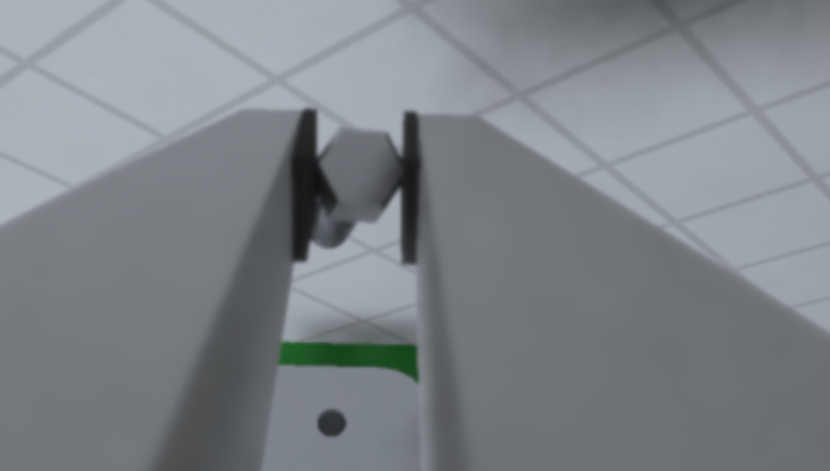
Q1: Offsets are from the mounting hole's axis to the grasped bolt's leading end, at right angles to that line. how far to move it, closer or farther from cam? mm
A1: closer, 1 mm

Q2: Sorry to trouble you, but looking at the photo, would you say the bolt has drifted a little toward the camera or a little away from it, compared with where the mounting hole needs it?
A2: away

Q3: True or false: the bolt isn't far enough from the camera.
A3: False

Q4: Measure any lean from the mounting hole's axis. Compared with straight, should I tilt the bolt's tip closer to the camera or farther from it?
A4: Closer to the camera.

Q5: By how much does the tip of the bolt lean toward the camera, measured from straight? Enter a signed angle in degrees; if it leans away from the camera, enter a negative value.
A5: -14.5°

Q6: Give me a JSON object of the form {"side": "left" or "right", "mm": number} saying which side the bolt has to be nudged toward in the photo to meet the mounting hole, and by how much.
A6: {"side": "left", "mm": 2}

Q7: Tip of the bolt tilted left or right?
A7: Left

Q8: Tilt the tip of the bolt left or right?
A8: Right
